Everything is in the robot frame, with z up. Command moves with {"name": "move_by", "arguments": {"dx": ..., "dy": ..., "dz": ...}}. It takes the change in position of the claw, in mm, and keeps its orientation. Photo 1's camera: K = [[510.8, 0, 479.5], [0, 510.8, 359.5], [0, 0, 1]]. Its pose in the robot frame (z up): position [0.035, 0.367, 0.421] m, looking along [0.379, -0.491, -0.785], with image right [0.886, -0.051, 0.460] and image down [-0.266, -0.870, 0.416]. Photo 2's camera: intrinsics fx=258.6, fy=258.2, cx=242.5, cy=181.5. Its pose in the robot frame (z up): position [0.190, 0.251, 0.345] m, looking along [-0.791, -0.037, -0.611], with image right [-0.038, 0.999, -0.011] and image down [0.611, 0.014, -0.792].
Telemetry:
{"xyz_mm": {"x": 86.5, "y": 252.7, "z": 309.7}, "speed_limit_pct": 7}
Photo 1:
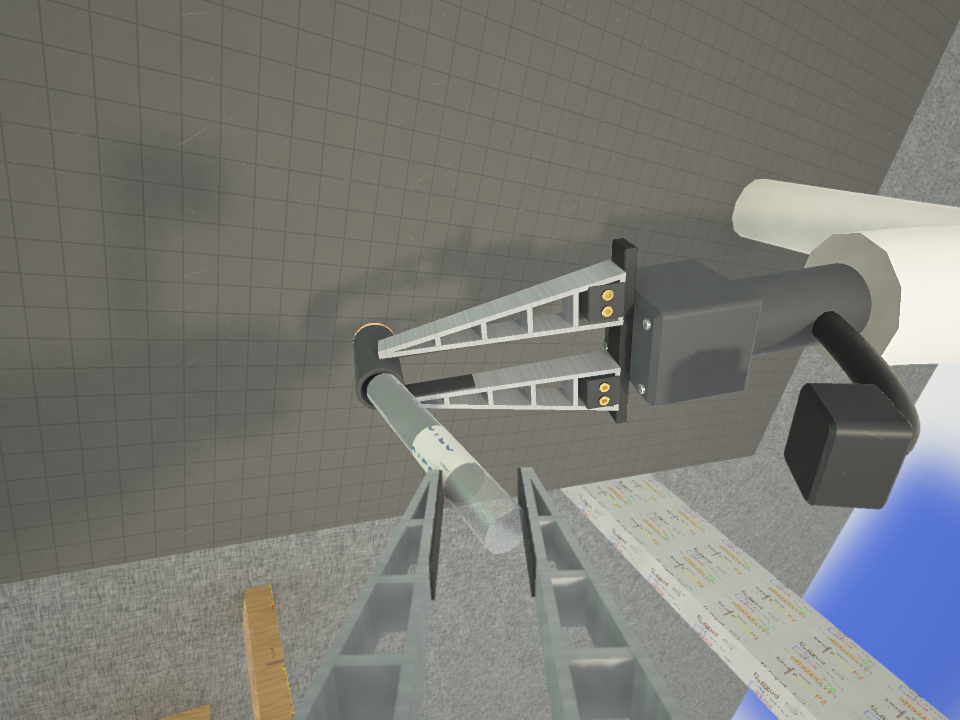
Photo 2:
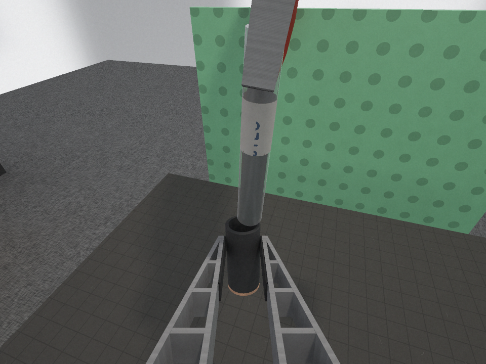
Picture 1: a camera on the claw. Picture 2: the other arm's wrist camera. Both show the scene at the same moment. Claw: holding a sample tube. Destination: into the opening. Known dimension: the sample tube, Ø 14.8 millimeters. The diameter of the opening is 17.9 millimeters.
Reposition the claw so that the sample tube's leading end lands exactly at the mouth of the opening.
{"name": "move_by", "arguments": {"dx": 0.3, "dy": -4.0, "dz": -5.2}}
